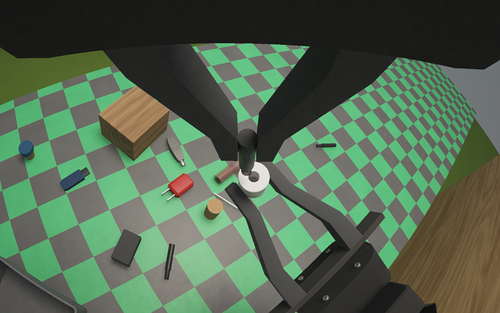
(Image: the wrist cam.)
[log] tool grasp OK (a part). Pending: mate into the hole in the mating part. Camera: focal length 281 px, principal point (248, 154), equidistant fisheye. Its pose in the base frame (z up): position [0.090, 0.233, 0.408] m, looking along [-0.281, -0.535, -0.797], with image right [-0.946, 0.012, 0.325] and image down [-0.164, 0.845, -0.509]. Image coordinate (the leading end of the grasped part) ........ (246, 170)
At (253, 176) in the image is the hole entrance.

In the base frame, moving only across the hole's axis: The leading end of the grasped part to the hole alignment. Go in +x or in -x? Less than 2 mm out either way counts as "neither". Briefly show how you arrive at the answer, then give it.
Move right ≈ 4.9 mm, along [-0.95, 0.01, 0.31]
Move down in the image ≈ 0.9 mm, along [-0.06, 0.97, -0.22]
x: 4.9 × -0.95 + 0.9 × -0.06 = -4.7 mm
Answer: -x

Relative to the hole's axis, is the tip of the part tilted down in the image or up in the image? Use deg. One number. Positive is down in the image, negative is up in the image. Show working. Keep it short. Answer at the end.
Tip at (246, 170)
50 mm back along its center line: (247, 139)
If it were straight, that would be at (247, 139)
The difference has a component of 0.1 px up in the image
At about 2.14 px/mm, that's 0.1 / 2.14 = 0.0 mm
Its tail end leans asin(0.0 / 50) = 0° that way
Answer: 0

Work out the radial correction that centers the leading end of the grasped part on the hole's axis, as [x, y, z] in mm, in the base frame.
[-4.7, 0.9, 1.3]

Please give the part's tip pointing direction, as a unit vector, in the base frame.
[-0.30, -0.23, -0.92]

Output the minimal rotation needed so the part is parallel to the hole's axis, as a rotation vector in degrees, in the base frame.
[0, 0, 0]

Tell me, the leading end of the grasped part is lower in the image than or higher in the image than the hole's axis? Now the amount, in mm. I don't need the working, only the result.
Higher, 0.9 mm

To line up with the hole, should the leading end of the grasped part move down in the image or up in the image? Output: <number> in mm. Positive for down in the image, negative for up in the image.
0.9
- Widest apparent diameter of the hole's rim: 12 px
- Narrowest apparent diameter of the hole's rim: 11 px
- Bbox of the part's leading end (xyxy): [241, 165, 251, 176]
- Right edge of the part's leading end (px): (251, 170)
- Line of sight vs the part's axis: 16°
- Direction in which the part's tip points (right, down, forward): [-0.02, 0.33, 0.94]
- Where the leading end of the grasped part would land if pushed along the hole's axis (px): (246, 175)
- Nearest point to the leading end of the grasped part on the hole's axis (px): (254, 172)
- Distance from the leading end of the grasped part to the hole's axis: 4.9 mm
